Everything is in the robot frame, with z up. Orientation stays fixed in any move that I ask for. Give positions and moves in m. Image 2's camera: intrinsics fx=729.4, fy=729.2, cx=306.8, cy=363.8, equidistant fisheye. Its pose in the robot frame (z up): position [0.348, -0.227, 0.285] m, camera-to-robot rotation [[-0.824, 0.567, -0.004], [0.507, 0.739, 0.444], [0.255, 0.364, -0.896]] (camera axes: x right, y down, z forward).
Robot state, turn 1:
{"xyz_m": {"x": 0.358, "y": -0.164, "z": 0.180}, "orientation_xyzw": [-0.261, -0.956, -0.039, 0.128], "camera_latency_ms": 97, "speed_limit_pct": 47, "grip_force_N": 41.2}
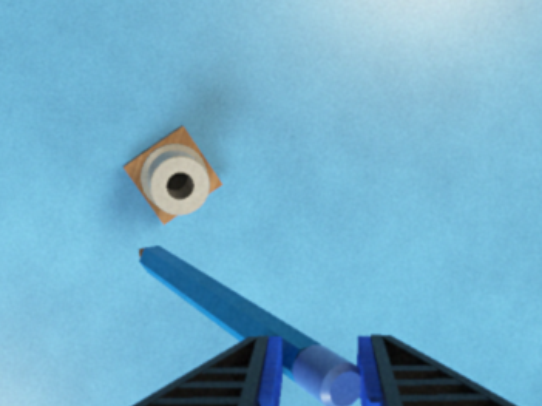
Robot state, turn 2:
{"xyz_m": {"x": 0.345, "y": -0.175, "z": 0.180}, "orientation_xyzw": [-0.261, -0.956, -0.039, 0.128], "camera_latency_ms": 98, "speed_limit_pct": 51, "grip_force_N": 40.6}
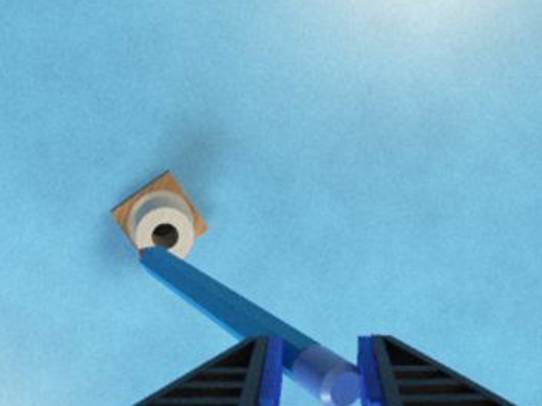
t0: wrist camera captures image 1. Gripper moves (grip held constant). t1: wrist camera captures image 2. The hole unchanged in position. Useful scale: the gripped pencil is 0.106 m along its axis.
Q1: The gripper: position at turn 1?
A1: {"x": 0.358, "y": -0.164, "z": 0.180}
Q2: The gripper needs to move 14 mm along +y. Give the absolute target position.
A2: {"x": 0.345, "y": -0.161, "z": 0.180}
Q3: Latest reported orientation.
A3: [-0.261, -0.956, -0.039, 0.128]
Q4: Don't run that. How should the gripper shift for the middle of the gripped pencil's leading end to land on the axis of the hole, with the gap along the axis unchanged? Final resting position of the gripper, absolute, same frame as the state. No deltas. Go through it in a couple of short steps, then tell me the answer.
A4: Now at {"x": 0.345, "y": -0.175, "z": 0.180}
Move by {"x": -0.006, "y": 0.008, "z": 0.000}
x: 0.345 - 0.006 = 0.339
y: -0.175 + 0.008 = -0.167
z: 0.180 + 0.000 = 0.180
=> {"x": 0.339, "y": -0.167, "z": 0.180}
